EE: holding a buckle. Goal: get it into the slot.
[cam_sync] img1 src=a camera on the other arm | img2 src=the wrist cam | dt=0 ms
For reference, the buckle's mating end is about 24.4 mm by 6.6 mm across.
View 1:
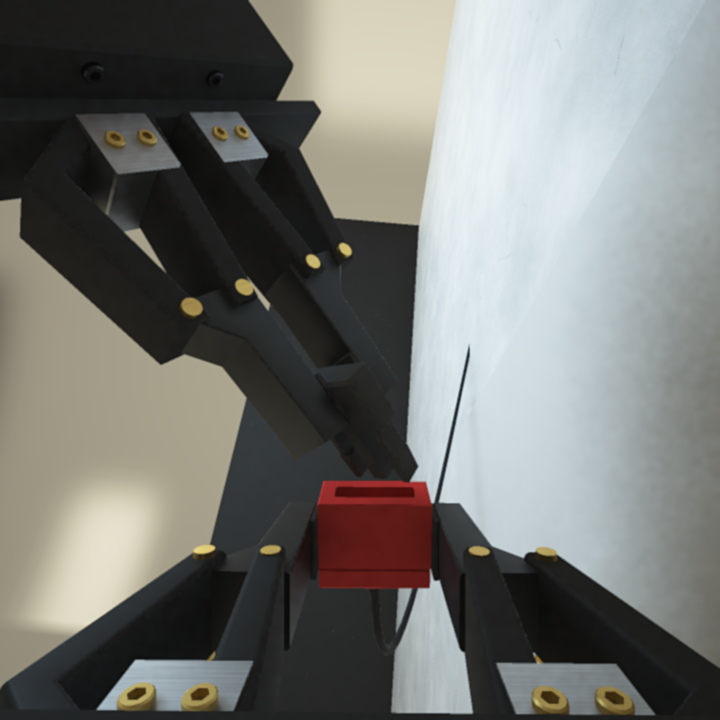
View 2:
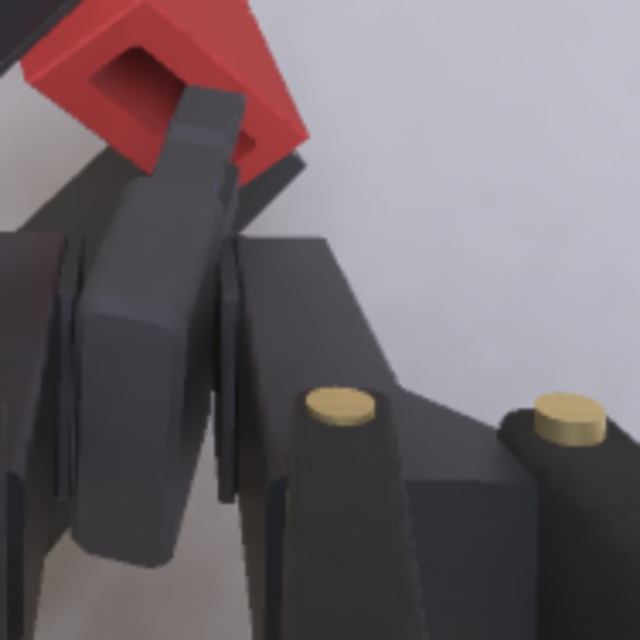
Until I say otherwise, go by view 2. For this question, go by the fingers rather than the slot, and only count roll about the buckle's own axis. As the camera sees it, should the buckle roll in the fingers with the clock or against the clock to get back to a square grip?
against the clock

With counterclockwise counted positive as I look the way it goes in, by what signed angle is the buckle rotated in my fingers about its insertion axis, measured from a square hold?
-1.5°

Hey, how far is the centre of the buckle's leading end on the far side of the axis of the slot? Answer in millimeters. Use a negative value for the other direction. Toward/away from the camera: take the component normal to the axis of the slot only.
3

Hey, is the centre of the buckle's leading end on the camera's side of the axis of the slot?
No

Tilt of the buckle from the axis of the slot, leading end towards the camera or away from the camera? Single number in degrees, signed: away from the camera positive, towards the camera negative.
22.5

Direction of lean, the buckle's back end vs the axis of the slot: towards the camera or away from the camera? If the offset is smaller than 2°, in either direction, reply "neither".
Towards

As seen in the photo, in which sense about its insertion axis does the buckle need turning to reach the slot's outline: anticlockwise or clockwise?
anticlockwise

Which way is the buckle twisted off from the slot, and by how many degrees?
Clockwise, 38.3°

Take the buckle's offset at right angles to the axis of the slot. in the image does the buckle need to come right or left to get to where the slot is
left

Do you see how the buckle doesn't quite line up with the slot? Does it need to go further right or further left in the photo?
It needs to go further left.

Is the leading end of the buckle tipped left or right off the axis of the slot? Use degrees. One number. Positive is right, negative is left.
23.1

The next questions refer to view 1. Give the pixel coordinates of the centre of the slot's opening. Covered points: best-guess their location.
(374, 491)

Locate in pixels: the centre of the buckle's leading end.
(386, 471)

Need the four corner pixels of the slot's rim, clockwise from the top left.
(335, 486), (413, 487), (415, 497), (333, 497)

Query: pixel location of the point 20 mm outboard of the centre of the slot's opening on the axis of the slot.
(374, 430)

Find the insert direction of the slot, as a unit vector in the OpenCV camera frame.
[0.00, 0.98, 0.18]

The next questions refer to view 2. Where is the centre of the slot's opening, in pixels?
(175, 113)

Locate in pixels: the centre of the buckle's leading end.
(210, 176)

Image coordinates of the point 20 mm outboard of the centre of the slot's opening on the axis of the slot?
(231, 262)

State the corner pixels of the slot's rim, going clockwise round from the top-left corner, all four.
(84, 79), (136, 41), (260, 144), (211, 179)

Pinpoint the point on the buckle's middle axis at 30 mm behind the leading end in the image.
(145, 374)

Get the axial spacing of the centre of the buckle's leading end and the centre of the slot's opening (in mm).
7 mm

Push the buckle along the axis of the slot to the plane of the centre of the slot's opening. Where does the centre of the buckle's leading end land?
(192, 128)

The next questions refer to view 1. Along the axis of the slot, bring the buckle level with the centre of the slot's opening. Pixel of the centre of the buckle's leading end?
(386, 492)

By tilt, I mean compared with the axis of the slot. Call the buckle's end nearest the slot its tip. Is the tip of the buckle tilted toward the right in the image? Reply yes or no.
yes

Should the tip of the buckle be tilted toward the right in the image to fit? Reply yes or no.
no
